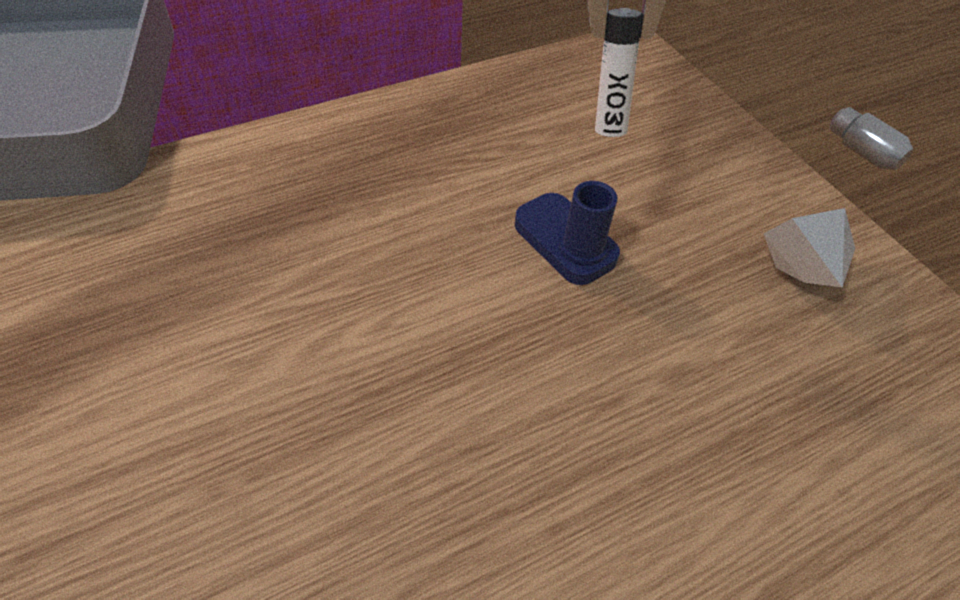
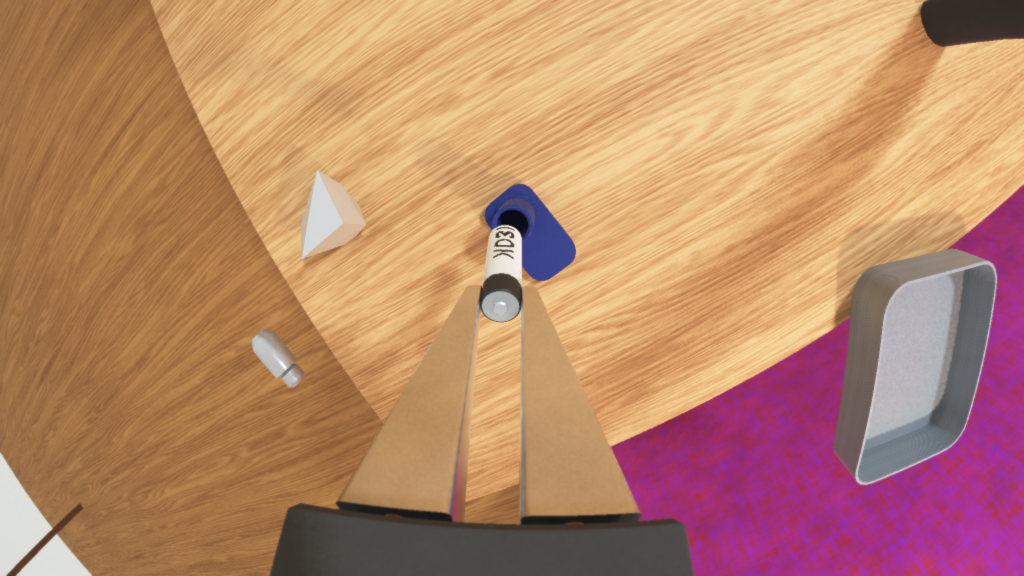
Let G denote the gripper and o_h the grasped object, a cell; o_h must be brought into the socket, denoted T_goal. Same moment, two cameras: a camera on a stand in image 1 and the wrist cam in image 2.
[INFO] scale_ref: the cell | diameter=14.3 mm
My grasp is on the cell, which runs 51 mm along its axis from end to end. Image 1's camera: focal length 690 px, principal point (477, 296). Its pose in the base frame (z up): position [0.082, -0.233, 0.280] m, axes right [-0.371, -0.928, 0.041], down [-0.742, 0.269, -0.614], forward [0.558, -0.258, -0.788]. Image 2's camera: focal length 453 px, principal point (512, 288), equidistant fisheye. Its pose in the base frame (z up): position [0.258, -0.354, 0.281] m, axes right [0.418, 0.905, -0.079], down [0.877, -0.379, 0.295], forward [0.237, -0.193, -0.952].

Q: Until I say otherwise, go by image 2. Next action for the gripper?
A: Tilt the cell's tail end 3 degrees left and 16 degrees up in the image, pivoting on its tip. Then push it straight in.
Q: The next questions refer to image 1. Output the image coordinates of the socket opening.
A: (595, 195)
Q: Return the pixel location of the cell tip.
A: (611, 131)
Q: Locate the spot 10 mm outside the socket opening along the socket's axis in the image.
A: (599, 179)
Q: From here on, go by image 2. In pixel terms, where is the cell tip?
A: (505, 239)
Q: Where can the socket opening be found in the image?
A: (512, 225)
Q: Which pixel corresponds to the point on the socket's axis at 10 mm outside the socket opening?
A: (510, 229)
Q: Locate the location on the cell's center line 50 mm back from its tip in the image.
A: (500, 306)
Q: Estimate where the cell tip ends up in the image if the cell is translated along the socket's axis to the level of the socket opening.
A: (512, 225)
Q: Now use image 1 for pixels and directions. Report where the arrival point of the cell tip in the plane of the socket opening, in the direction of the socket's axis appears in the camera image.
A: (595, 195)
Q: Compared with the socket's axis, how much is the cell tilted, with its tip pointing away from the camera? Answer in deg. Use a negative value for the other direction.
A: -15
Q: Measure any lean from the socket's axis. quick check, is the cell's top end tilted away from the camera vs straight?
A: yes
